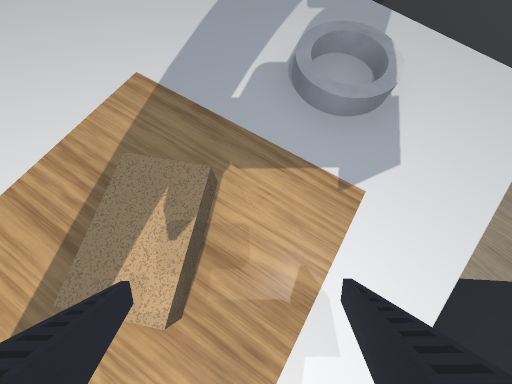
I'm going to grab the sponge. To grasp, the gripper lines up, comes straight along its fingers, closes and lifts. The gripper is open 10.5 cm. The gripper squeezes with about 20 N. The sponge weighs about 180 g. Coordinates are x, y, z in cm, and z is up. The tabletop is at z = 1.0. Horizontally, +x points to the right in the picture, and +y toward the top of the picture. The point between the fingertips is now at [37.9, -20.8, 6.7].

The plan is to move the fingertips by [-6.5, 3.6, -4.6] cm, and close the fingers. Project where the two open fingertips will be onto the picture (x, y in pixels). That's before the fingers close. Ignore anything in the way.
[90, 233] and [227, 232]

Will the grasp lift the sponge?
Yes.
